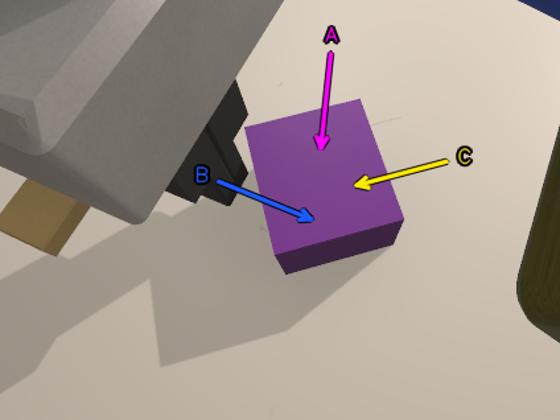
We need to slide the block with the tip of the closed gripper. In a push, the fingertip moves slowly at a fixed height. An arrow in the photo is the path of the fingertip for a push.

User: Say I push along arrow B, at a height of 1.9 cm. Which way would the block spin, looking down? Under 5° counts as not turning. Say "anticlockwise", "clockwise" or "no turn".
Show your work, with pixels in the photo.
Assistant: The push goes from [218, 181] to [310, 218].
In the photo, it goes mostly right.
The center of mass is at [322, 188].
The push's line passes below the center of mass.
Pushing right, below the center of mass, turns it counterclockwise.
Answer: anticlockwise
